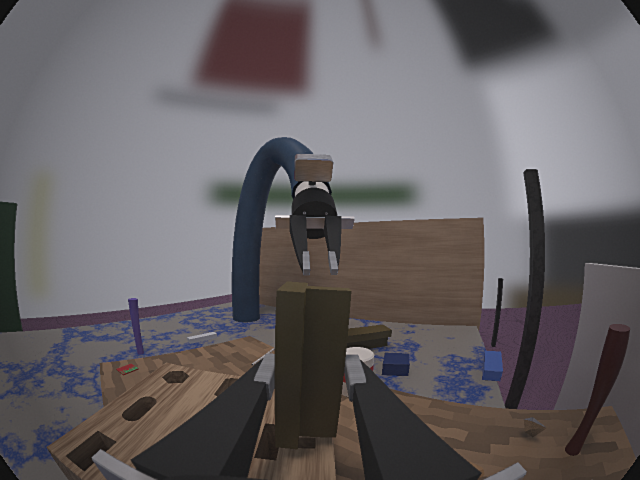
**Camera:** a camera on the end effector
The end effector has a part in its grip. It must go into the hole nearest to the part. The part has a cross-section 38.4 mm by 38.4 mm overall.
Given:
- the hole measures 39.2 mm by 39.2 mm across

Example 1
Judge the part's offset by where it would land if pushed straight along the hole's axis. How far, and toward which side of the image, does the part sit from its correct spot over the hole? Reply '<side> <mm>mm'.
right 14.6mm

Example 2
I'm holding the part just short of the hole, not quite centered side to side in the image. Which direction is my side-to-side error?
Rightward.

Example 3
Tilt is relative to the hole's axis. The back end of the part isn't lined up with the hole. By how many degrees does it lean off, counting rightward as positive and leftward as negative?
+3.6°
